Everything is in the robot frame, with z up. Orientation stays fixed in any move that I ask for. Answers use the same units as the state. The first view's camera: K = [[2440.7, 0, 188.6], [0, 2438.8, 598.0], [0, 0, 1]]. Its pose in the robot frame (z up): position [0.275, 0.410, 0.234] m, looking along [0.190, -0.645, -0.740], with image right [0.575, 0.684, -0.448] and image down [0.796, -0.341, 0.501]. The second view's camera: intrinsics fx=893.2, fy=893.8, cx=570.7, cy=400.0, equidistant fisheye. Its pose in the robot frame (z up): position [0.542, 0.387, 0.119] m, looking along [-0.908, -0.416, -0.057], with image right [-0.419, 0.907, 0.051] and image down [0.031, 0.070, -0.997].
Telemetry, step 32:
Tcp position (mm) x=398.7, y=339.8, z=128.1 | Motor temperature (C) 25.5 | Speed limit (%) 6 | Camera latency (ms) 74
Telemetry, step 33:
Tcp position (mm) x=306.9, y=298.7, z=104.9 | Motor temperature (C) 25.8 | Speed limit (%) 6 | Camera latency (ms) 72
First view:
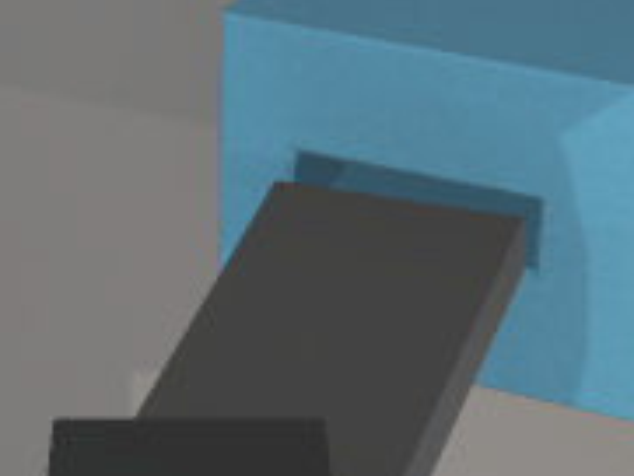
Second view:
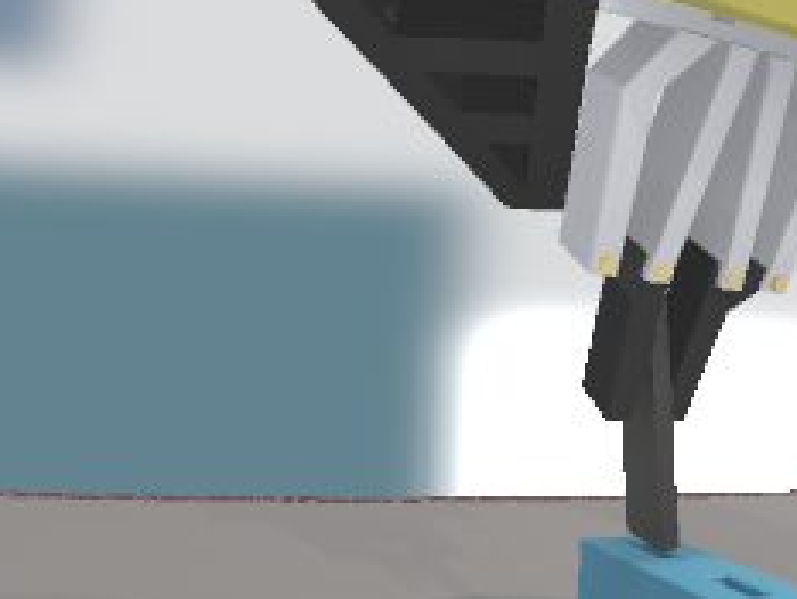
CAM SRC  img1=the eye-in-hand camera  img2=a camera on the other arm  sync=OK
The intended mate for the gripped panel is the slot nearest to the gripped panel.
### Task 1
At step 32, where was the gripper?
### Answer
x=398.7, y=339.8, z=128.1

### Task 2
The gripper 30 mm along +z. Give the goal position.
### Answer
x=306.9, y=298.7, z=134.9
